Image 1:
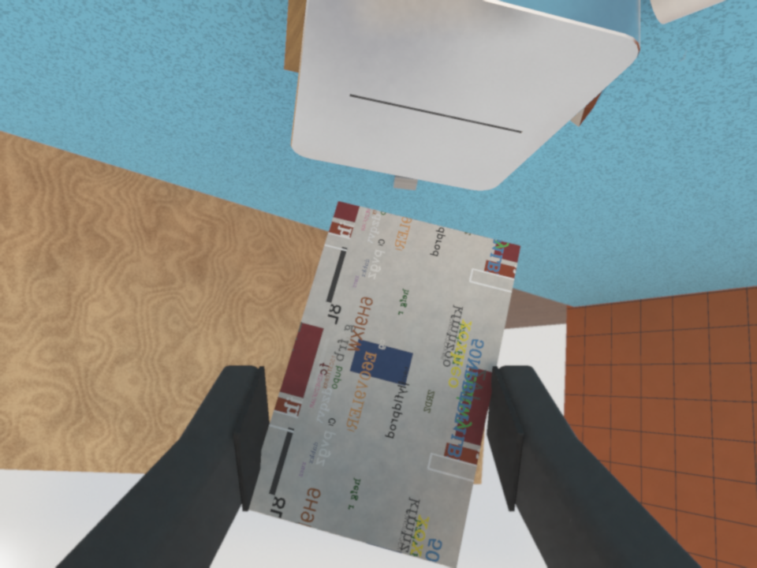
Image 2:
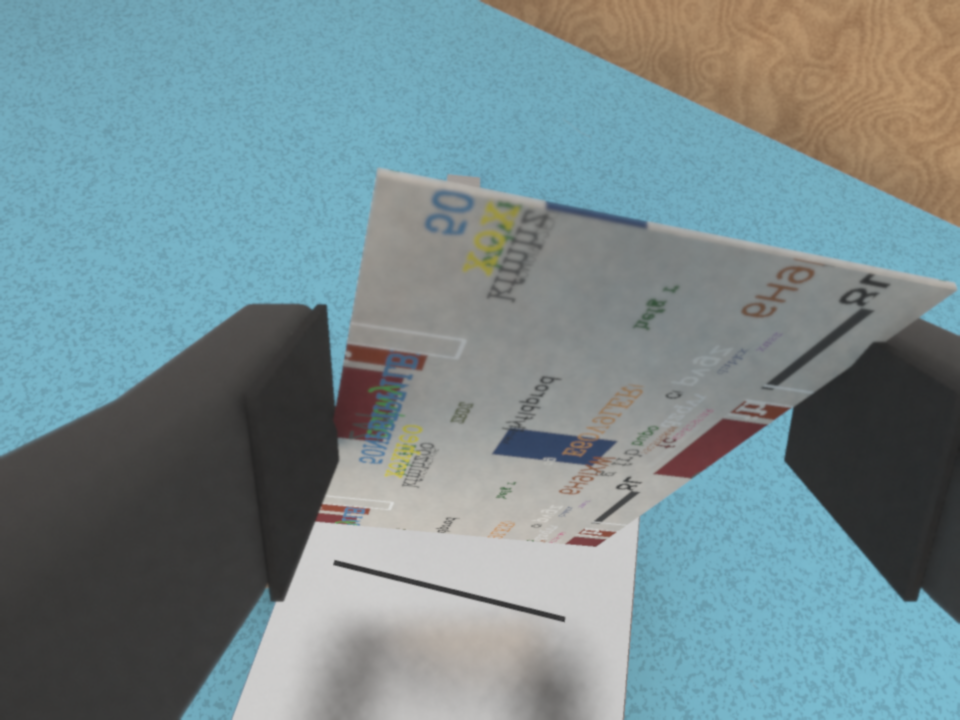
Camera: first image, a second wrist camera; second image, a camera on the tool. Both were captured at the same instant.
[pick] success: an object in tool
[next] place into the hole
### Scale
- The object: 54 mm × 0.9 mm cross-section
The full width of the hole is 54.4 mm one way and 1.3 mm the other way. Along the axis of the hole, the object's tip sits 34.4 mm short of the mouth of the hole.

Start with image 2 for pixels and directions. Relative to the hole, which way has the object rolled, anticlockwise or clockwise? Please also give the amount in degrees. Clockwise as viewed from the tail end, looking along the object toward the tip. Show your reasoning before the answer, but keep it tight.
Across its tip, its midline runs from (323, 520) to (588, 544)
Matched to the hole, that would run from (330, 493) to (588, 571)
So it's rolled about 12° anticlockwise
So: anticlockwise, 12°
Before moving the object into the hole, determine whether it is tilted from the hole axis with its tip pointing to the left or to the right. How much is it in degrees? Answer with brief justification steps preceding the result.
Tip at (461, 532)
50 mm back along its center line: (551, 417)
If it were straight, that would be at (495, 396)
The difference has a component of 60.2 px to the right
At about 7.82 px/mm, that's 60.2 / 7.82 = 7.7 mm
Its tail end leans asin(7.7 / 50) = 9° that way, so its tip points to the left
So: left, 9°
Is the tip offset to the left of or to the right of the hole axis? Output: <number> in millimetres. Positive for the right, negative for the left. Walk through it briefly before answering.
Tip at (461, 532), hole at (448, 590)
Gap along the axis ≈ 34.4 mm
Pushed straight in, it lands at (448, 585)
Its miss has a component of 1.3 px to the left
Scale that way ≈ 4.38 px/mm
Offset = 1.3 / 4.38 = 0.3 mm
So: -0.3
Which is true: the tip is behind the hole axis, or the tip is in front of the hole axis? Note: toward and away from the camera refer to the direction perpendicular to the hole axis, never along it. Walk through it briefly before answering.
Image 2: tip at (461, 532), hole at (448, 590)
Image 1: tip at (428, 223), hole at (438, 114)
Let g be the gap along the axis, d the offset away from image 2's camera, and s the offset to the right in image 2
s ≈ -0.3 mm
In image 2 it looks 10.6 mm out along the axis: 0.28 g + 0.96 d = 10.6
In image 1 it looks 30.0 mm out along the axis: 0.86 g + 0.5 d - 0.14 s = 30.0
Solving: g = 34.2 mm, d = 1.1 mm
So: behind
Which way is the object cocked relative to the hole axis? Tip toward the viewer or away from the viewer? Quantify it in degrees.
away, 1°
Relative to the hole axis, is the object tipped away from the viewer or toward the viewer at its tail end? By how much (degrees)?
toward, 1°
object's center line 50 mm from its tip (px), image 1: (385, 394)
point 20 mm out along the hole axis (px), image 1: (432, 175)
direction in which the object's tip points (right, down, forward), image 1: [0.25, -0.93, 0.27]
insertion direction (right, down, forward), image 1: [0.11, -0.97, 0.23]
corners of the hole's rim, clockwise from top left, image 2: (338, 560), (561, 615), (560, 621), (336, 566)
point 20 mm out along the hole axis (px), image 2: (455, 563)
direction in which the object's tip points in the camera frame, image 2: [-0.25, 0.50, 0.83]
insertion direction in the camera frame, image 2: [-0.11, 0.56, 0.82]
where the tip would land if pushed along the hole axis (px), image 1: (438, 116)
